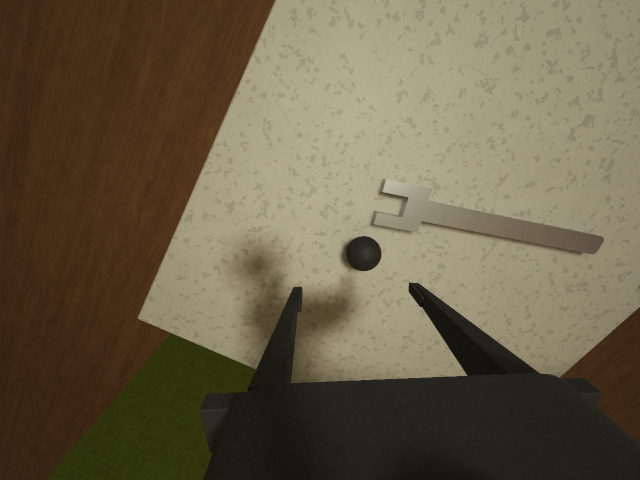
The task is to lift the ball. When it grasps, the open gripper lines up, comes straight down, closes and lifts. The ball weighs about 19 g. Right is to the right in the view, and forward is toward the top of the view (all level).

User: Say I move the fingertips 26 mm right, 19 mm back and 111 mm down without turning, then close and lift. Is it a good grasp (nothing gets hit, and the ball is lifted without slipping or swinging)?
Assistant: Yes.
